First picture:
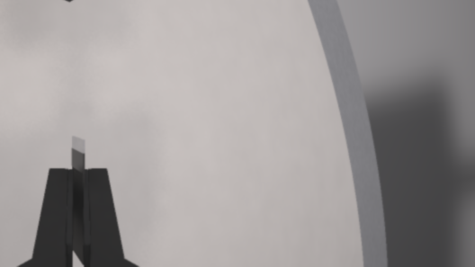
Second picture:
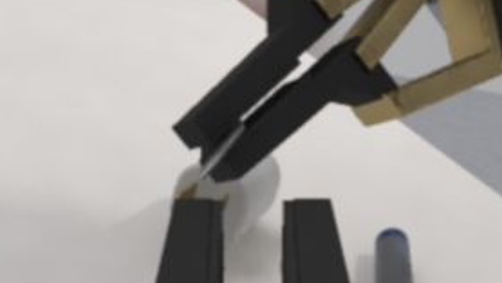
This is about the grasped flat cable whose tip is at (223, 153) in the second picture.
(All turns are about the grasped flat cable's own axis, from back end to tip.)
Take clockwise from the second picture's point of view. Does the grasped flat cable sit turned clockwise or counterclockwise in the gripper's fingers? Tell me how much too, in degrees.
counterclockwise, 14 degrees

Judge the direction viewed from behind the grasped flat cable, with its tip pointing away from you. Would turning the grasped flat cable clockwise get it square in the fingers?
no
